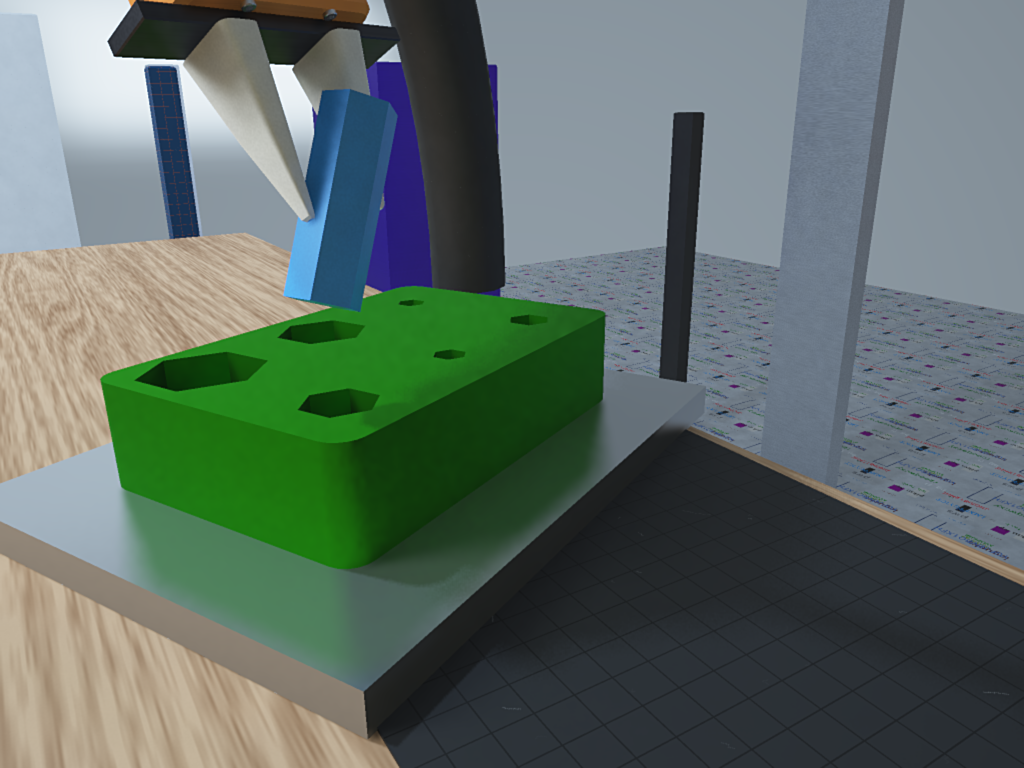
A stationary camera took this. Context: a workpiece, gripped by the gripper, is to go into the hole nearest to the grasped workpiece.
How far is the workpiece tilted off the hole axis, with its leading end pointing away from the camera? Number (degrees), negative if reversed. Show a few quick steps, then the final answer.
If it were straight, the workpiece would be seen about 77° from end-on
It's seen about 92° from end-on
Its top leans 92 - 77 = 15° away from the camera, so its leading end points towards the camera
=> -15

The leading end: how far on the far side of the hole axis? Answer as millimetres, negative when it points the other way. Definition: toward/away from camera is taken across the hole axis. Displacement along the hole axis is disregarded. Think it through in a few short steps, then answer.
Leading end at [322, 304], hole at [339, 402]
Gap along the axis ≈ 38.9 mm
Pushed straight in, it lands at [332, 408]
Its miss has a component of 5.9 px towards the camera
Scale that way ≈ 0.94 px/mm
Offset = 5.9 / 0.94 = 6.3 mm
=> -6.3

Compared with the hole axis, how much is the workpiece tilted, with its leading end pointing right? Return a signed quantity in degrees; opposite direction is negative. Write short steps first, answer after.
Leading end at [322, 304]
50 mm back along its center line: [349, 161]
If it were straight, that would be at [308, 154]
The difference has a component of 40.6 px right
At about 3.05 px/mm, that's 40.6 / 3.05 = 13.3 mm
Its top leans asin(13.3 / 50) = 15° that way, so its leading end points left
=> -15

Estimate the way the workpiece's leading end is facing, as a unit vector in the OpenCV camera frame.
[-0.19, 0.98, 0.02]

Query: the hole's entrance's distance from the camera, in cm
29.9 cm

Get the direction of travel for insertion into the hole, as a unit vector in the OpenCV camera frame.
[0.01, 0.94, 0.33]
